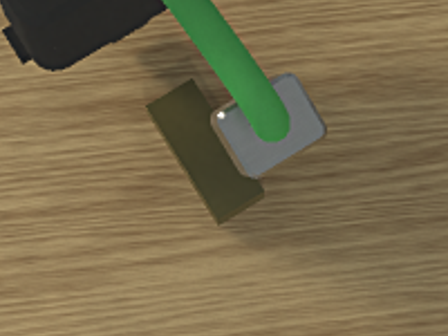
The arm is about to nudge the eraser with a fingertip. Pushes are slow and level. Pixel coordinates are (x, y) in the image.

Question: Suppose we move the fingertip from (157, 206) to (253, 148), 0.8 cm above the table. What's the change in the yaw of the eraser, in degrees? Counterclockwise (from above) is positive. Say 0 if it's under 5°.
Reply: 59
